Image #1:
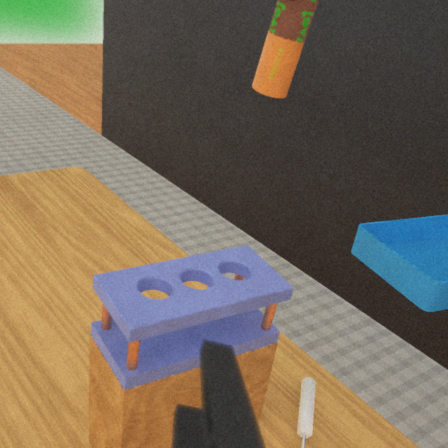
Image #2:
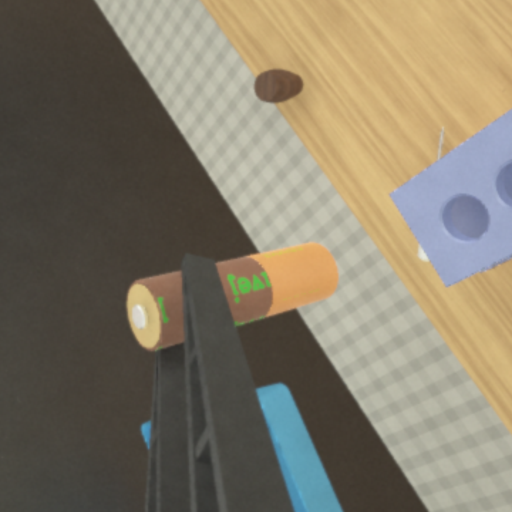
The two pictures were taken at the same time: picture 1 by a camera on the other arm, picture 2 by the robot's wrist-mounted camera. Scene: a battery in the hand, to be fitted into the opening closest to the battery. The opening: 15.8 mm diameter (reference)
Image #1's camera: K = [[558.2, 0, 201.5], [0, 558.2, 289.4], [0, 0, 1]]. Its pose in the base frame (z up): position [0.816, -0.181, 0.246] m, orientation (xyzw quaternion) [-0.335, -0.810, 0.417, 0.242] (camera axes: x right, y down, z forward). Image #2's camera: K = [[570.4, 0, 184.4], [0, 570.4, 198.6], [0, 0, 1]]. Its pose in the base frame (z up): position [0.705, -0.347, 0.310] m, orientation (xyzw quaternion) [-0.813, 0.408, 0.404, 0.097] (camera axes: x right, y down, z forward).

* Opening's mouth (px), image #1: [235, 269]
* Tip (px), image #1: [268, 91]
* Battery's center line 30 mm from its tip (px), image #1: [294, 11]
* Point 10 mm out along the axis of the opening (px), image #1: [239, 252]
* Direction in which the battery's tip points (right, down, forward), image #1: [-0.25, 0.78, 0.57]
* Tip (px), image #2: [316, 270]
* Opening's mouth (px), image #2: [463, 218]
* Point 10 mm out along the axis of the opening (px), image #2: [449, 222]
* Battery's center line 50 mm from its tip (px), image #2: [143, 315]
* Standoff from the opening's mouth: 85.4 mm
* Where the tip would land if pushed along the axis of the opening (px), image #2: [471, 224]
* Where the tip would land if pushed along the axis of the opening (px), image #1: [230, 266]
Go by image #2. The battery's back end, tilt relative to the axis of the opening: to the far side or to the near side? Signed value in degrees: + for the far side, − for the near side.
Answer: 5
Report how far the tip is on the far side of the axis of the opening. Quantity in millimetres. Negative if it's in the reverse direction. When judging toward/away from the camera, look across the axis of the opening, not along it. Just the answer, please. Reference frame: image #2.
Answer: -1.9
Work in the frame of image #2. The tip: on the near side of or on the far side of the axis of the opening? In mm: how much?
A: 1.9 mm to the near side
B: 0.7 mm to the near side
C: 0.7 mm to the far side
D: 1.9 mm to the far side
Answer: A
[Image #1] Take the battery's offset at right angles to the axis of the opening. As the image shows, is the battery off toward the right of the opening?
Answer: No
